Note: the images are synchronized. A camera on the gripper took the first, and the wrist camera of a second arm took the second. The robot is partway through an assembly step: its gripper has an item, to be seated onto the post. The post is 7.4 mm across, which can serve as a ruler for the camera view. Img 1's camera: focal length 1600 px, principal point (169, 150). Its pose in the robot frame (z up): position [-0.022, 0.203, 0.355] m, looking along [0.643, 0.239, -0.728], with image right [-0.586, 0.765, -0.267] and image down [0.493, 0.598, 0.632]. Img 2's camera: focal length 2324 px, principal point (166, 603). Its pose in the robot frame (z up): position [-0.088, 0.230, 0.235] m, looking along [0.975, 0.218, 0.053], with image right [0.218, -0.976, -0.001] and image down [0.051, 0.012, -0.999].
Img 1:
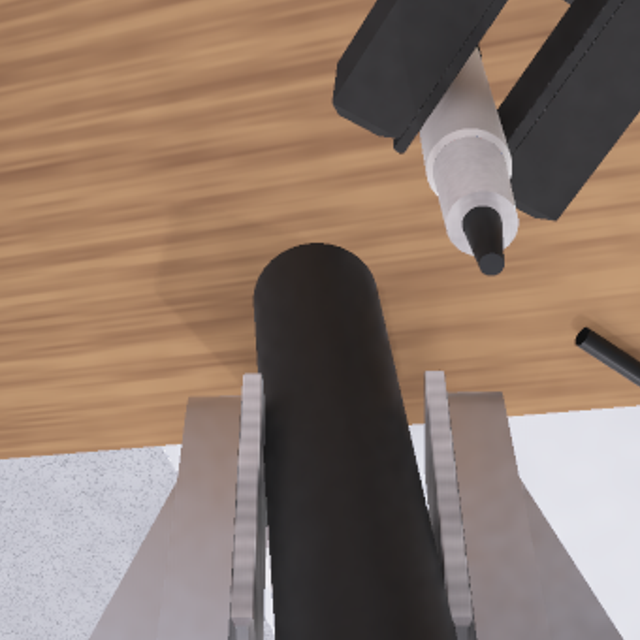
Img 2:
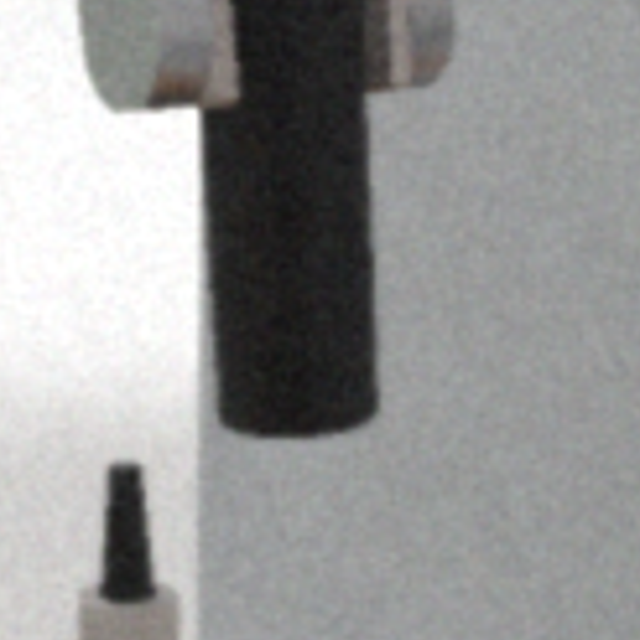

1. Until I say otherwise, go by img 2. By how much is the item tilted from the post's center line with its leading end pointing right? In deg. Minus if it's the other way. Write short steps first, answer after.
Leading end at (298, 416)
20 mm back along its center line: (283, 126)
If it were straight, that would be at (300, 123)
The difference has a component of 17.1 px left
At about 15.24 px/mm, that's 17.1 / 15.24 = 1.1 mm
Its back end leans asin(1.1 / 20) = 3° that way, so its leading end points right
Answer: 3
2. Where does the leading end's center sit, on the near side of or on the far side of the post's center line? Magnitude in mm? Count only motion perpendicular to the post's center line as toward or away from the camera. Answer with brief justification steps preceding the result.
Img 2: leading end at (298, 416), post at (125, 466)
Img 1: leading end at (315, 298), post at (491, 264)
Let g be the gap along the axis, d the offset away from img 2's camera, and s the offset to the right in img 2
s ≈ 11.5 mm
In img 2 it looks 3.2 mm out along the axis: 0.96 g + 0.27 d - 0.01 s = 3.2
In img 1 it looks -15.8 mm across the axis (right is positive): -0.71 d - 0.7 s = -15.8
Solving: g = 0.4 mm, d = 10.9 mm
Answer: 10.9 mm to the far side
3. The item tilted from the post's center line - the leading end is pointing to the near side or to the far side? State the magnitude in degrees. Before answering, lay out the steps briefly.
If it were straight, the item would be seen about 76° from end-on
It's seen about 74° from end-on
Its back end leans 76 - 74 = 2° to the near side, so its leading end points to the far side
Answer: 2° to the far side
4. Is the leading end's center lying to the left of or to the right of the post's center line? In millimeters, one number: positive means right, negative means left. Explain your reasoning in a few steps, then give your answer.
Leading end at (298, 416), post at (125, 466)
Gap along the axis ≈ 0.5 mm
Pushed straight on, it lands at (298, 423)
Its miss has a component of 173.3 px right
Scale that way ≈ 15.03 px/mm
Offset = 173.3 / 15.03 = 11.5 mm
Answer: 11.5
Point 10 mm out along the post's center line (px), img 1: (504, 317)
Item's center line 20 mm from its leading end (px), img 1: (332, 413)
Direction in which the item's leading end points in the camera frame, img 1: [0.02, -0.36, 0.93]
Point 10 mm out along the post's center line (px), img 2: (122, 314)
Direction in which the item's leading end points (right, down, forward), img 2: [0.07, 0.93, 0.35]
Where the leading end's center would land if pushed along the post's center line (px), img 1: (315, 295)
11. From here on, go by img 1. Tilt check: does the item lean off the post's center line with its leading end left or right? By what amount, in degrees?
4° left
